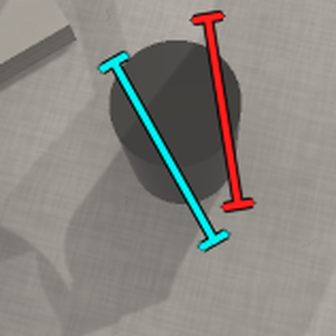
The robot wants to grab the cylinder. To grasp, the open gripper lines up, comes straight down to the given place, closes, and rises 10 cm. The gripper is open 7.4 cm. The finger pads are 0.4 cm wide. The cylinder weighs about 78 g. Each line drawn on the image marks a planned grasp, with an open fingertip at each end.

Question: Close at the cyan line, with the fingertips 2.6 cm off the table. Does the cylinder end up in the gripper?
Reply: Yes.
